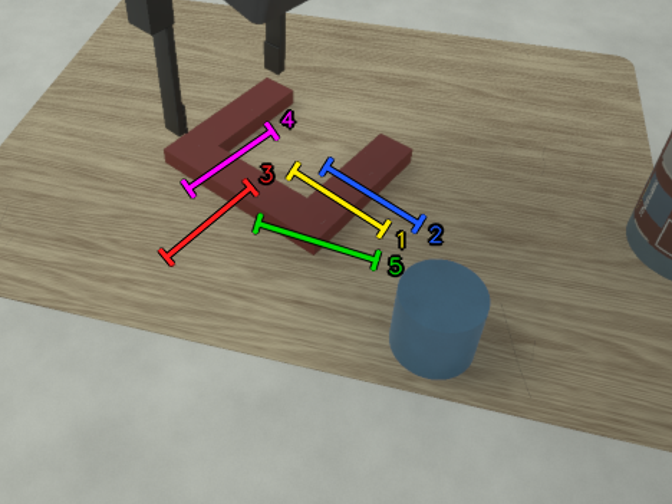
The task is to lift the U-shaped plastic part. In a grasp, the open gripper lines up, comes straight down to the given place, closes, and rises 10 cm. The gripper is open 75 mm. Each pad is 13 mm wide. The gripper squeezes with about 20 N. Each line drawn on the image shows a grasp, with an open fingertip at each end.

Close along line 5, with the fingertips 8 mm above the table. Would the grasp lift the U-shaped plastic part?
No.
